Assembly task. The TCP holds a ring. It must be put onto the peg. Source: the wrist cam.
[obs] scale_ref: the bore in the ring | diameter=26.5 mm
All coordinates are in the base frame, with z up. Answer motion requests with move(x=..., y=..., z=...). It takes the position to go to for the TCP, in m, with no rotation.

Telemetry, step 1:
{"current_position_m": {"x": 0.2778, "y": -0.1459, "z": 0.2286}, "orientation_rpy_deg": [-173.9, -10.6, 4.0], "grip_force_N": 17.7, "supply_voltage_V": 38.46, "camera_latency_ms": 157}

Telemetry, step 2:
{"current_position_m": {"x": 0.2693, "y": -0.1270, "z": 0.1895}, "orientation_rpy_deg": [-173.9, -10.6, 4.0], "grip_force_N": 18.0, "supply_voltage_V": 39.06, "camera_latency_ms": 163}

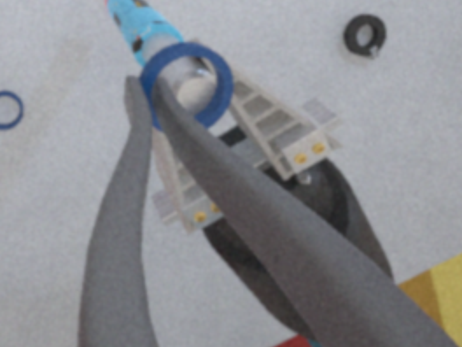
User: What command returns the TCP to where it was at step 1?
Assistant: move(x=0.2778, y=-0.1459, z=0.2286)
